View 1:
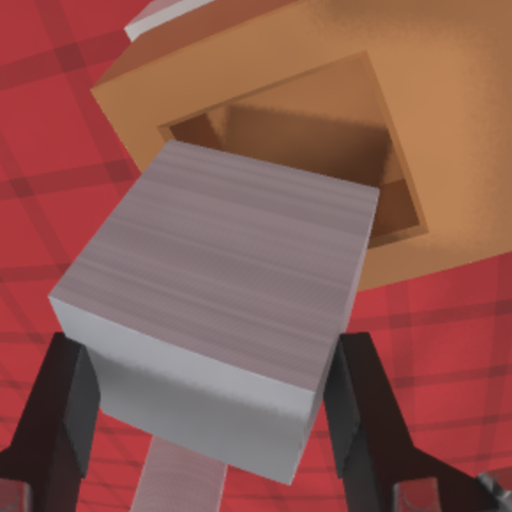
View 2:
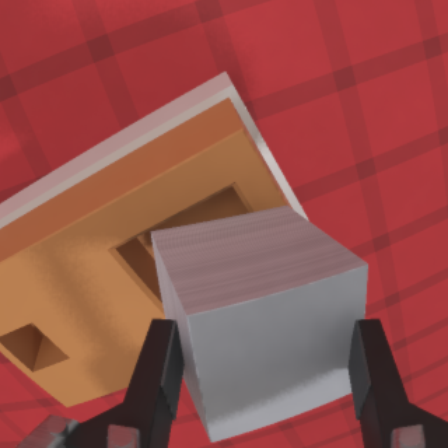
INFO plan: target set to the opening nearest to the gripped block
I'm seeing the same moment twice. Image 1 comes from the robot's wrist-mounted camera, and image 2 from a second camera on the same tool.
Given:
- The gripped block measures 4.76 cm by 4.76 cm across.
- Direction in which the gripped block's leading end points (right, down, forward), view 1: [0.40, -0.61, 0.68]
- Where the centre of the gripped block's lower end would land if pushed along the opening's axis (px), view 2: [222, 254]
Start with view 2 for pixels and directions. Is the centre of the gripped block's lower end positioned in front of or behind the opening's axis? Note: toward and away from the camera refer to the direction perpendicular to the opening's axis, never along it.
In front
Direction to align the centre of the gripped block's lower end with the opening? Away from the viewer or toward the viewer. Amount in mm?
6.3 mm away
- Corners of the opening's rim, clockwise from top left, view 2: [114, 251], [233, 188], [294, 281], [187, 333]
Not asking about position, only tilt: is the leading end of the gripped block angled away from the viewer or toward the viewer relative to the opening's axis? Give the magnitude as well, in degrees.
6.1 degrees away
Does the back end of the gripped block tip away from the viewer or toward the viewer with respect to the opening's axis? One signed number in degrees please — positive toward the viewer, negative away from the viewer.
6.1
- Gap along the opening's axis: 15.6 mm
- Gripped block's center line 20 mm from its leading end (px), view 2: [248, 309]
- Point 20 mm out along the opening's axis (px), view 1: [294, 231]
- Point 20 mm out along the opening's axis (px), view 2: [212, 303]
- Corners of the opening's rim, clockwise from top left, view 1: [166, 130], [361, 60], [421, 229], [250, 273]
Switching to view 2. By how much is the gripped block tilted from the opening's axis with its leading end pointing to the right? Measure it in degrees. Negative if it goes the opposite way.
-13.0
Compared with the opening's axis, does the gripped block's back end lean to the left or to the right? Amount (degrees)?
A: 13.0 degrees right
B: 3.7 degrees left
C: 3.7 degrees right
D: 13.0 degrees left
A
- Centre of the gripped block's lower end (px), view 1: [267, 238]
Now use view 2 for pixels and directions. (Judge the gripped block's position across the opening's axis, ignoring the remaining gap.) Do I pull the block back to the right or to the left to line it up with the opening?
left
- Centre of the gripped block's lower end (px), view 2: [227, 279]
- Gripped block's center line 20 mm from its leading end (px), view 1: [236, 300]
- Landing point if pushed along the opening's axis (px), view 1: [274, 199]
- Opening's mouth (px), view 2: [207, 269]
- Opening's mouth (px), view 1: [299, 181]
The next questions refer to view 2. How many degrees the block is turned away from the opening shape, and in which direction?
26.6° clockwise
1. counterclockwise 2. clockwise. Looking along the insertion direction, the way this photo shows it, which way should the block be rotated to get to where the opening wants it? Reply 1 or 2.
1
